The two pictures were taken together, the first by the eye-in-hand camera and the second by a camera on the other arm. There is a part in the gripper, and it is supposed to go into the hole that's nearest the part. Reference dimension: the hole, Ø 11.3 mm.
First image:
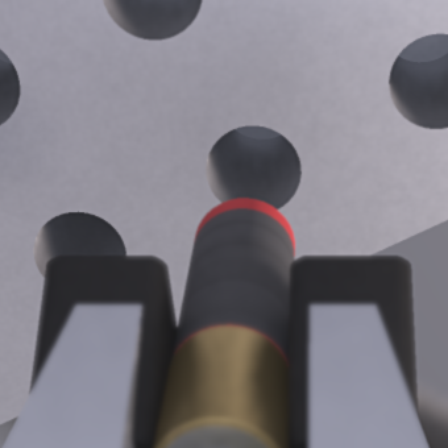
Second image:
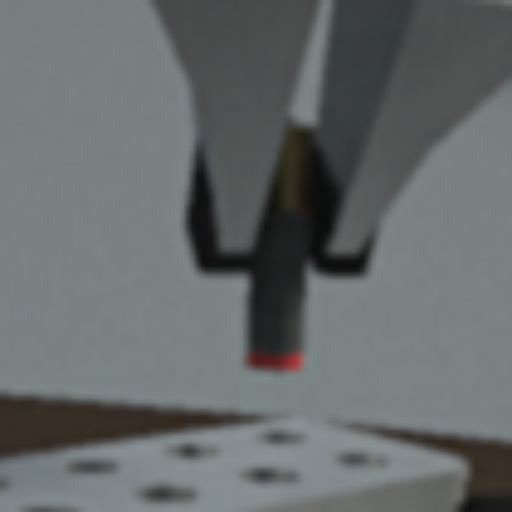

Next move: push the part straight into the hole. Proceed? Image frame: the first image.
Yes. It's lined up and straight, so push it straight in.
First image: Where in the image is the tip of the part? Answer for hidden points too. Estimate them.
(245, 243)
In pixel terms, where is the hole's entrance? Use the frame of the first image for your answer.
(253, 171)
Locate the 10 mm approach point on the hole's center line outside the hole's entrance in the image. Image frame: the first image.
(250, 203)
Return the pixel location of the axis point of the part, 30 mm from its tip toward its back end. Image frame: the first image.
(228, 387)
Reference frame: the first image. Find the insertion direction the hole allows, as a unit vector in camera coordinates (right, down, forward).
[0.00, -0.46, 0.89]
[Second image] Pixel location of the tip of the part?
(273, 367)
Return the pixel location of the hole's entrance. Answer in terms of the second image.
(269, 475)
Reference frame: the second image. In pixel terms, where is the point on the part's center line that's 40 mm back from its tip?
(283, 145)
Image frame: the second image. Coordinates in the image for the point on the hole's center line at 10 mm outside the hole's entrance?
(271, 422)
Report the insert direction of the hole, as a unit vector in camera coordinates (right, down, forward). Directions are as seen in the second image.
[-0.04, 0.95, 0.31]
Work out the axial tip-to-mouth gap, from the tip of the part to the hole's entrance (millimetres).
20 mm
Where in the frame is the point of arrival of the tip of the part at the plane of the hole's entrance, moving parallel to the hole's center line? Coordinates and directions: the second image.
(269, 476)
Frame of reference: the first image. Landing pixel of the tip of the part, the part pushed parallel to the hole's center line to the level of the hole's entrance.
(252, 173)
